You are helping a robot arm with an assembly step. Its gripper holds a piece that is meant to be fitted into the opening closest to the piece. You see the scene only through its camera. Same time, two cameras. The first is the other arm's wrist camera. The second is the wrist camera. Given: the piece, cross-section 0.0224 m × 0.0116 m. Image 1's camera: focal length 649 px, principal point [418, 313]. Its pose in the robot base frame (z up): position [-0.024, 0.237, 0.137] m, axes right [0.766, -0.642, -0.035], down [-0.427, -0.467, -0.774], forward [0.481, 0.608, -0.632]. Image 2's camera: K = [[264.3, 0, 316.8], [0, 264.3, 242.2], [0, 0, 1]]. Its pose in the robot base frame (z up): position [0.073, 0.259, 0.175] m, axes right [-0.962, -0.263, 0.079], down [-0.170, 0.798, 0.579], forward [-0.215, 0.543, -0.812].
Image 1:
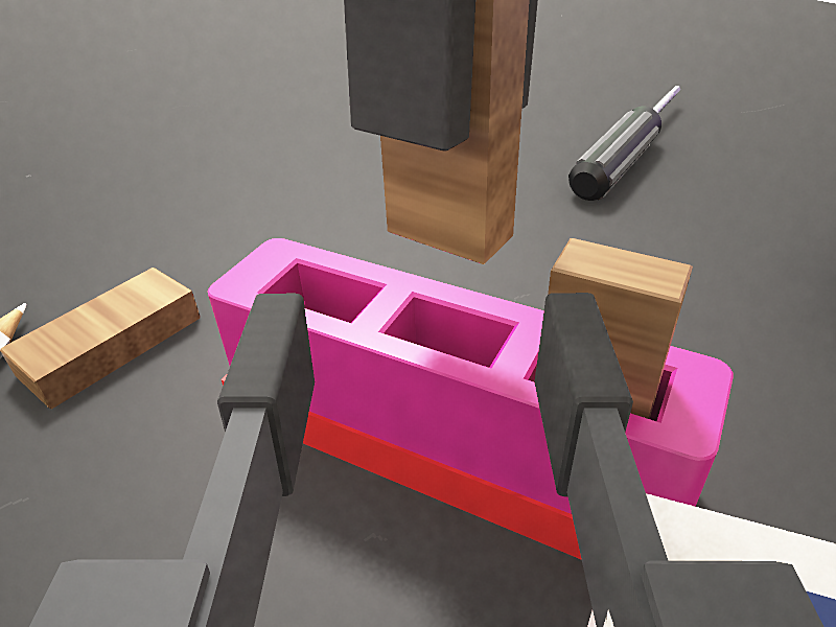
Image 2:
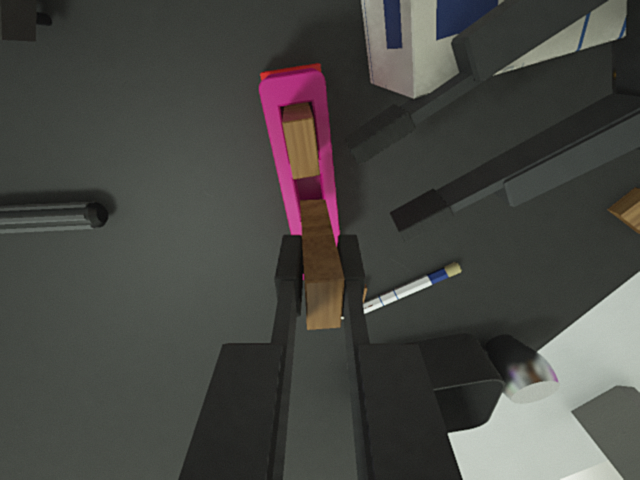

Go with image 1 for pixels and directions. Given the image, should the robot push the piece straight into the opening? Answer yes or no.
No. Turn the piece 7° counterclockwise, as seen from its tail end. Then guide it straight in.
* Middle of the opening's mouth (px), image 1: [448, 327]
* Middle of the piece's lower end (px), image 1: [449, 235]
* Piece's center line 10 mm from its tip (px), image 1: [449, 190]
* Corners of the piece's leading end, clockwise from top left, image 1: [390, 232], [420, 209], [509, 238], [483, 264]
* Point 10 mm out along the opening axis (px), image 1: [448, 291]
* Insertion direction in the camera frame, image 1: [0.03, 0.77, 0.63]
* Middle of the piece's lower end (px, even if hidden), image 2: [313, 220]
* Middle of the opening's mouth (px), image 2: [310, 198]
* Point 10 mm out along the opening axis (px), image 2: [311, 207]
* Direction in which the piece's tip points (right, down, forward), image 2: [-0.08, -0.58, 0.81]
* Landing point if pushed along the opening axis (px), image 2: [310, 198]
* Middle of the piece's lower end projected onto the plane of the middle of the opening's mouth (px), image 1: [450, 326]
